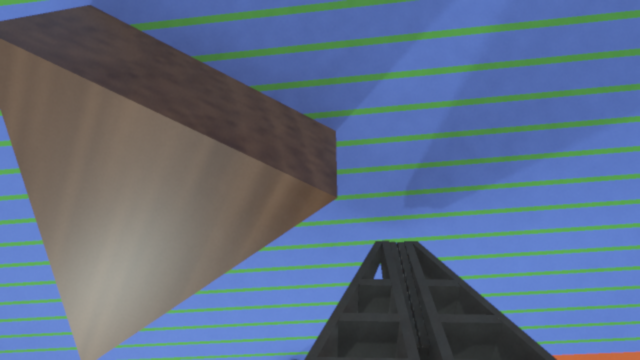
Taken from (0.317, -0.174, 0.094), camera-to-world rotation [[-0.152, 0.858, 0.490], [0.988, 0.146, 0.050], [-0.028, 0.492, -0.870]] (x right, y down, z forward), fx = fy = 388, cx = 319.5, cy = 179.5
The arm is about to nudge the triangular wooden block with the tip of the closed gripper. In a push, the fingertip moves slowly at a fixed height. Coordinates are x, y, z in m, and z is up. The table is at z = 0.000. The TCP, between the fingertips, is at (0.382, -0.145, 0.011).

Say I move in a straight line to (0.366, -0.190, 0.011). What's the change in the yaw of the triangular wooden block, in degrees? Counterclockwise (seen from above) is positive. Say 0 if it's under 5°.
16

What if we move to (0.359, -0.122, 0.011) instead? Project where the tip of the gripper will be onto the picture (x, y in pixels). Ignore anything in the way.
(512, 190)
